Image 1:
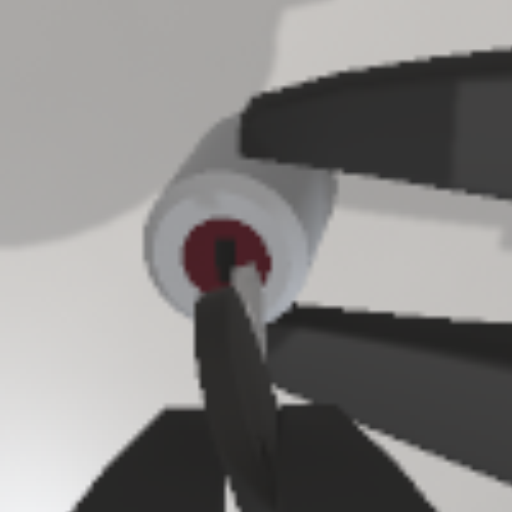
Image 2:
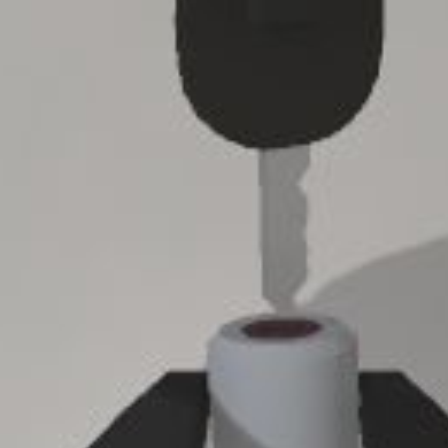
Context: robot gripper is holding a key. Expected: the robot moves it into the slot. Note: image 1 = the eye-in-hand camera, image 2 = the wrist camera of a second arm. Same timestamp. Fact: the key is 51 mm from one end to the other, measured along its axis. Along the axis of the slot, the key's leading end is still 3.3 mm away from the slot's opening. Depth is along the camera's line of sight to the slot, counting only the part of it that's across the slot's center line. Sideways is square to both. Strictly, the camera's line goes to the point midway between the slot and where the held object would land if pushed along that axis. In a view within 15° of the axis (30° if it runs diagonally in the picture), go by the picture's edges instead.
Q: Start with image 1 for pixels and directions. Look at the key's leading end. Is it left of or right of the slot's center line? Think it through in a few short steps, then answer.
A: Tip at (248, 271), slot at (226, 260)
Gap along the axis ≈ 3.3 mm
Pushed straight in, it lands at (253, 261)
Its miss has a component of 24.4 px right
Scale that way ≈ 7.5 px/mm
Offset = 24.4 / 7.5 = 3.3 mm
Answer: right
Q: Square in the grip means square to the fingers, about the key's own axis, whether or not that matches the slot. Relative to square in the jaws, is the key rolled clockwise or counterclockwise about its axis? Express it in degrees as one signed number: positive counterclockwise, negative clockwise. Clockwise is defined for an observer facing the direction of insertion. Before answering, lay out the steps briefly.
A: Across its tip, its midline runs from (239, 274) to (256, 269)
Square in the fingers, that would run from (238, 272) to (257, 271)
So it's rolled about 16° counterclockwise
Answer: 16
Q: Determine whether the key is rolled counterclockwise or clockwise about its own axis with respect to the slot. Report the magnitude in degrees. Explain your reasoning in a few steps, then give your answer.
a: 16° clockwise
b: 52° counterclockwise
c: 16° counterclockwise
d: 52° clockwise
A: Across its tip, its midline runs from (239, 274) to (256, 269)
Matched to the slot, that would run from (238, 272) to (257, 271)
So it's rolled about 16° counterclockwise
Answer: c
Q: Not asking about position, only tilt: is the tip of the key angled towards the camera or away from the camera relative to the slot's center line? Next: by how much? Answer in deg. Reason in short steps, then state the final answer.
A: Tip at (248, 271)
50 mm back along its center line: (249, 484)
If it were straight, that would be at (145, 479)
The difference has a component of 36.5 px towards the camera
At about 8.23 px/mm, that's 36.5 / 8.23 = 4.4 mm
Its rear end leans asin(4.4 / 50) = 5° that way, so its tip points away from the camera
Answer: away, 5°
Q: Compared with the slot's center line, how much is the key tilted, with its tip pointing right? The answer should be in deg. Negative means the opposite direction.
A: -11
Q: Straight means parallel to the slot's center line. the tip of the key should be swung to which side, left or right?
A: right
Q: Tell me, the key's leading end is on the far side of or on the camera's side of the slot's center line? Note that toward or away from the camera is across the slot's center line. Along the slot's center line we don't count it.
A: camera's side
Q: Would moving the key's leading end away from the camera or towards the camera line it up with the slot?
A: away
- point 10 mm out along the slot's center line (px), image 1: (209, 292)
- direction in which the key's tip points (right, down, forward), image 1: [0.01, -0.54, 0.84]
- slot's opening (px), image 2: (281, 328)
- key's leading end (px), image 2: (285, 312)
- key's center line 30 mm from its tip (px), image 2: (283, 98)
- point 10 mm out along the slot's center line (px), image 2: (278, 262)
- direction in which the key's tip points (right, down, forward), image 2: [0.02, 0.87, 0.50]
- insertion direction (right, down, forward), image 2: [0.05, 0.95, 0.31]
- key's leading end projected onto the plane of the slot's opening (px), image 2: (286, 334)
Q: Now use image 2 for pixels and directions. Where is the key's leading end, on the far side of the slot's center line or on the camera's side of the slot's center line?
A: camera's side
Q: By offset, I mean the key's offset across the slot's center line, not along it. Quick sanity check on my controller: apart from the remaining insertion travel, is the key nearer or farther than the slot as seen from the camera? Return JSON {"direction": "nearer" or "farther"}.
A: {"direction": "nearer"}
